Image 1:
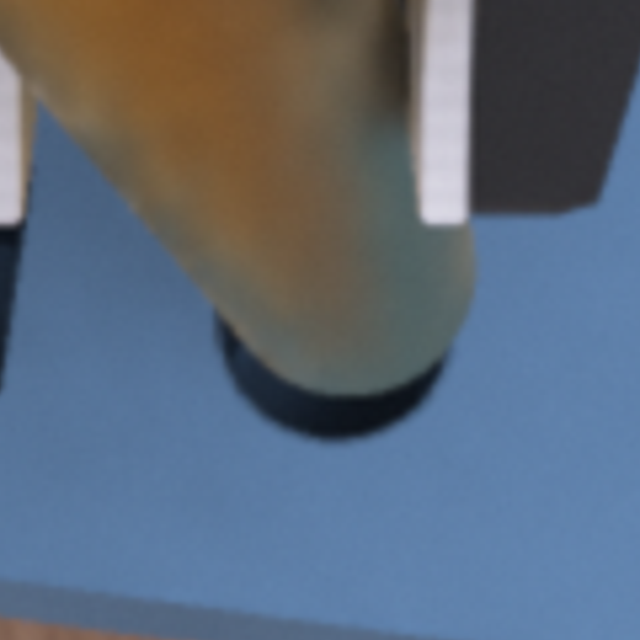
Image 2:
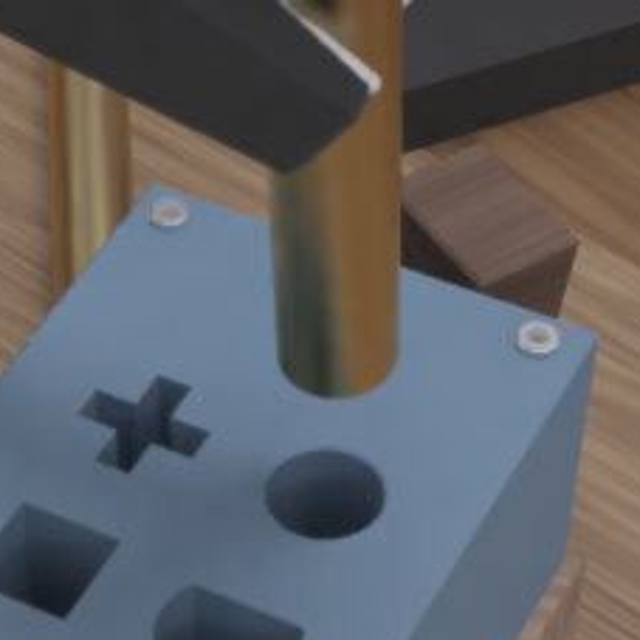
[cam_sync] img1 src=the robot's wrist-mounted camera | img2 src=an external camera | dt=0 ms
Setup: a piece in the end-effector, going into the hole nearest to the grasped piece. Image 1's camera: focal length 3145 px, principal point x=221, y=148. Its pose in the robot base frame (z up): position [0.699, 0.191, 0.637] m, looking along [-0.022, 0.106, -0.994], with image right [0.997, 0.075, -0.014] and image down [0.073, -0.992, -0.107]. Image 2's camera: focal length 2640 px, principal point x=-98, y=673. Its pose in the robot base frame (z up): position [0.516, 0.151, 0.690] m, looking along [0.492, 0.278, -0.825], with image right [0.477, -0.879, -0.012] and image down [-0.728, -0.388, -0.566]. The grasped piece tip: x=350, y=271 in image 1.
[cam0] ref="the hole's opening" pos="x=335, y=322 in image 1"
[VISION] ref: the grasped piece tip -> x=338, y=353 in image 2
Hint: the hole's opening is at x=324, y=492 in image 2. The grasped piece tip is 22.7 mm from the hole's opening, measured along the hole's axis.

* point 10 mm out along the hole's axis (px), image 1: x=342, y=294
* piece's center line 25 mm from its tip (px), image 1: x=296, y=172
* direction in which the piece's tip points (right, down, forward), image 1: [0.13, 0.21, 0.97]
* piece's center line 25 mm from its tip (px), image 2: x=334, y=200
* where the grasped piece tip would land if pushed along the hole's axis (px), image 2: x=331, y=494
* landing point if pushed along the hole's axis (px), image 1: x=334, y=337
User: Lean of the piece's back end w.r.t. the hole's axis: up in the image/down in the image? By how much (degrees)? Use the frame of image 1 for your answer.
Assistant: 0°
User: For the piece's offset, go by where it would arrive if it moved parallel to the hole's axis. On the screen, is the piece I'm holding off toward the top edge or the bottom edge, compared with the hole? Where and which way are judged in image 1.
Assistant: bottom
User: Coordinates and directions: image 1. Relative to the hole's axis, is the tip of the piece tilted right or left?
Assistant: right
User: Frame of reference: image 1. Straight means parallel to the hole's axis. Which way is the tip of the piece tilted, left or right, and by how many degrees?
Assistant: Right, 8 degrees
